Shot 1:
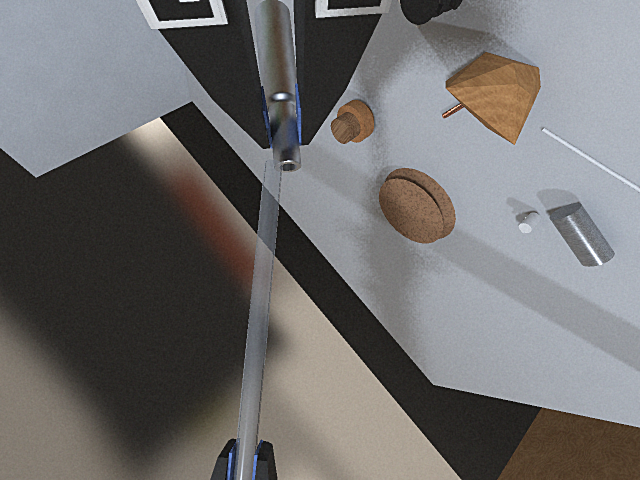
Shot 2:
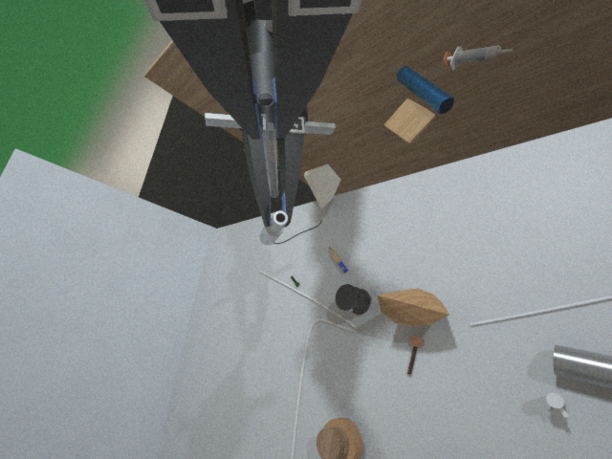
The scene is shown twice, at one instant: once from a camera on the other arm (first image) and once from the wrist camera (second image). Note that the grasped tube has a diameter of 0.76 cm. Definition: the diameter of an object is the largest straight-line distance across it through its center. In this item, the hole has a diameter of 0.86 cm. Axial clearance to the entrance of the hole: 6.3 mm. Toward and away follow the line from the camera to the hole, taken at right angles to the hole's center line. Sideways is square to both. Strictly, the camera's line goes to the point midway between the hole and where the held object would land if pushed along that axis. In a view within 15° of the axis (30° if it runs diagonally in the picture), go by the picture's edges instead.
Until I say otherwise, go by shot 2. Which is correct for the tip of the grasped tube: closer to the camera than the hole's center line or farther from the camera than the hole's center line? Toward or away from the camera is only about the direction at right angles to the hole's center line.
farther
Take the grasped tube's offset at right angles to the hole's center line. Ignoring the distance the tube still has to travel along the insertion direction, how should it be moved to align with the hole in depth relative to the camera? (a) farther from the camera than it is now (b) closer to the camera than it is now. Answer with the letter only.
b
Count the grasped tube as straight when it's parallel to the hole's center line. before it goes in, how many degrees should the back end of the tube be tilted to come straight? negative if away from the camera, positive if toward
-5°
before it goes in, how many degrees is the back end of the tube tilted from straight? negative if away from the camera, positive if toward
+5°
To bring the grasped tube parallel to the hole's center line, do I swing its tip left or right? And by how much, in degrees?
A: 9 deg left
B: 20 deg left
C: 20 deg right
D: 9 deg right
A
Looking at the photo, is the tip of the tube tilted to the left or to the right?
To the right.
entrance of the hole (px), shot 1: [287, 167]
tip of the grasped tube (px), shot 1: [273, 163]
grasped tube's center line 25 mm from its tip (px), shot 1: [268, 221]
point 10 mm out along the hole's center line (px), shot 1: [290, 186]
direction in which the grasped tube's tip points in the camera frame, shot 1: [0.07, -0.98, 0.18]
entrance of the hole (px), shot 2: [280, 217]
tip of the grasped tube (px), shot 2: [274, 193]
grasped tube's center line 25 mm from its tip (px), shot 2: [273, 183]
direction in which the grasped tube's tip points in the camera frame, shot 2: [-0.05, 0.21, 0.98]
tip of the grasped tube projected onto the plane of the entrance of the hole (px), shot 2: [273, 196]
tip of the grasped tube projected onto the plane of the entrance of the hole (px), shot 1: [272, 149]
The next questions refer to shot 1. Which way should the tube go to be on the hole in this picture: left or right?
right
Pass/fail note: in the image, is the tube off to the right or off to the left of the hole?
Off to the left
